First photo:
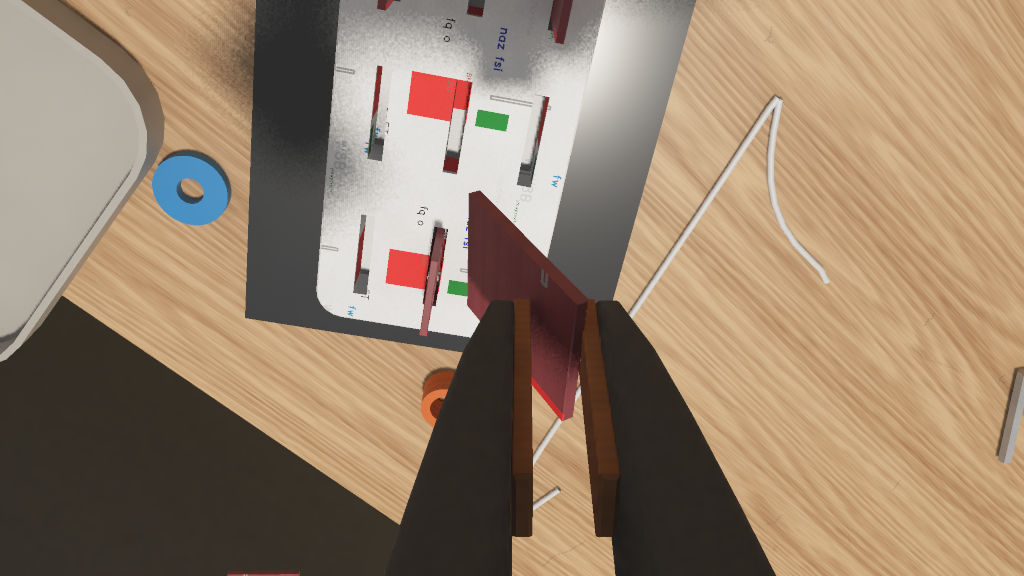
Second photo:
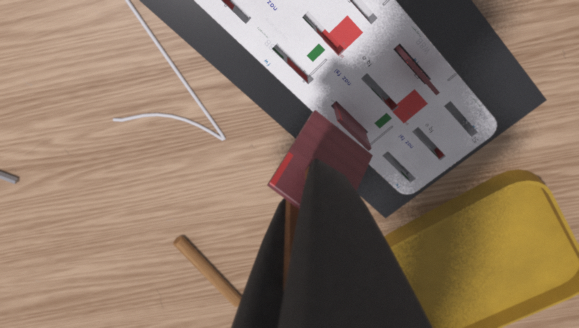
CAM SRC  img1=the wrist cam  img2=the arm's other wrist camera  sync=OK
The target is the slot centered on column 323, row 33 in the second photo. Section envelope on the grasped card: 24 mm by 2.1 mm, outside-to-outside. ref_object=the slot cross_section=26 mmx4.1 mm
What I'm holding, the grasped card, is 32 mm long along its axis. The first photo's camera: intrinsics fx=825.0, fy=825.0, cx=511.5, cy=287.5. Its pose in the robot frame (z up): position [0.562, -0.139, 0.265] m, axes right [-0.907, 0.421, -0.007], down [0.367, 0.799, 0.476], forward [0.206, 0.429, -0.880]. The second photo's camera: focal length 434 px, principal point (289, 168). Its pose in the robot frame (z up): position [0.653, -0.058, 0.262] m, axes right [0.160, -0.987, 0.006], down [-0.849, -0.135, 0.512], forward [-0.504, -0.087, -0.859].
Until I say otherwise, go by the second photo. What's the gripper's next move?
Swing the grasped card's back end 30.7° right and 11.7° closer to the camera, pivoting on its leading end. Twist it 10.7° clockwise, as seen from its back end. Shift the grasped card 3.2 mm right and 10.0 mm closer to the camera. Then guide it straight in.
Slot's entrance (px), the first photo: (456, 128)
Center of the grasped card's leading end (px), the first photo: (472, 250)
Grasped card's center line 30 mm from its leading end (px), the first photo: (567, 356)
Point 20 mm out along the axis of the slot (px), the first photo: (451, 153)
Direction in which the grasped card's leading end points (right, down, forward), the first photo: [-0.50, -0.56, 0.66]
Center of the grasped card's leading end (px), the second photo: (342, 133)
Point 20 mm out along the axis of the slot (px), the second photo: (327, 44)
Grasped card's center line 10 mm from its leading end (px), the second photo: (331, 155)
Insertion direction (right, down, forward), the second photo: [-0.01, -0.51, 0.86]
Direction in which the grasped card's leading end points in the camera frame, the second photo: [0.43, -0.71, 0.56]
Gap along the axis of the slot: 87.6 mm
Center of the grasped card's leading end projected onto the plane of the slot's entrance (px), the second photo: (322, 55)
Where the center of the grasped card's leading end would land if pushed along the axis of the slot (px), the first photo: (488, 107)

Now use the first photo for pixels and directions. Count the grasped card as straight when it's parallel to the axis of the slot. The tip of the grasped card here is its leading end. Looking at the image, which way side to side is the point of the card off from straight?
Left

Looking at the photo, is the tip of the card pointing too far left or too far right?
It's pointing too far left.
